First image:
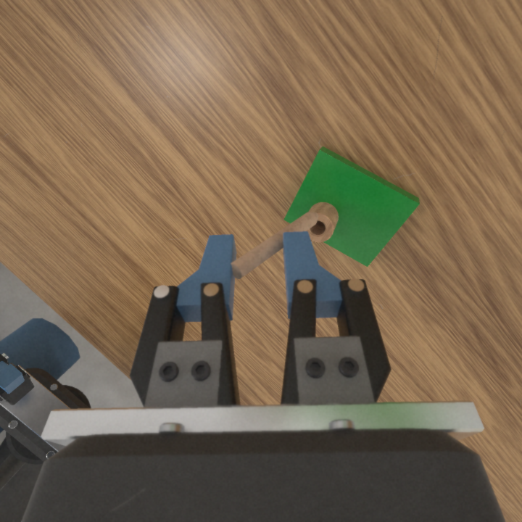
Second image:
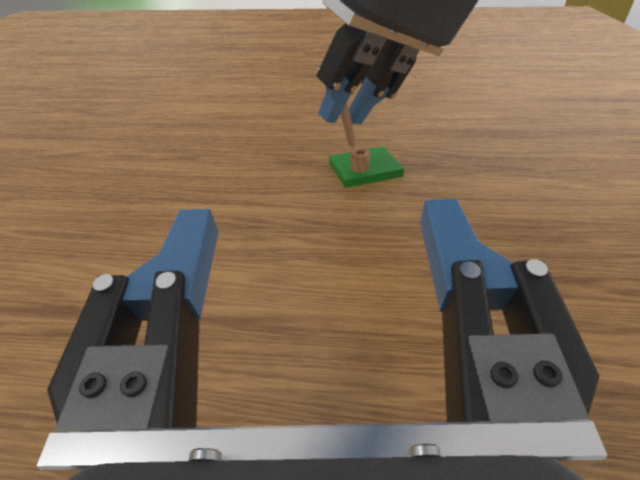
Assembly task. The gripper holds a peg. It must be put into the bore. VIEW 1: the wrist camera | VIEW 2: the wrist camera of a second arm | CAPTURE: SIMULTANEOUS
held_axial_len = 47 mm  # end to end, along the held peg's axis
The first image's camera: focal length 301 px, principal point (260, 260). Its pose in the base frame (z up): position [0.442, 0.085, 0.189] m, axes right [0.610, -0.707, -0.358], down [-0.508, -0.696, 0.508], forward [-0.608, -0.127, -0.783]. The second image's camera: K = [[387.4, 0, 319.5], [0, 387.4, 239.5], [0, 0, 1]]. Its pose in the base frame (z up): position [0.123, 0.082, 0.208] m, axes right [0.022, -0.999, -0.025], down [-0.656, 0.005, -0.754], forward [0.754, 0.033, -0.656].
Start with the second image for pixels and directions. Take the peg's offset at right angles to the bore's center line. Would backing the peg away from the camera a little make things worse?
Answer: Yes
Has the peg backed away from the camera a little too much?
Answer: Yes
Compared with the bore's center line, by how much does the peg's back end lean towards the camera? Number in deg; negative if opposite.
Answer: 20
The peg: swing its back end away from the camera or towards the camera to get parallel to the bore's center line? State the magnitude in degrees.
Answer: Away, 20°
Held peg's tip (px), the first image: (315, 215)
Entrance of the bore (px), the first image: (317, 228)
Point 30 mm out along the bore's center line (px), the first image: (299, 263)
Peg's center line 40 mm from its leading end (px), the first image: (250, 260)
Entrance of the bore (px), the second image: (360, 151)
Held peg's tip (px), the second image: (353, 146)
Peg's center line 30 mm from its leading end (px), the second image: (345, 115)
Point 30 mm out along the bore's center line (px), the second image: (362, 112)
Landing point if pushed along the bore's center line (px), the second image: (352, 148)
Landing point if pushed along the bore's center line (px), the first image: (316, 213)
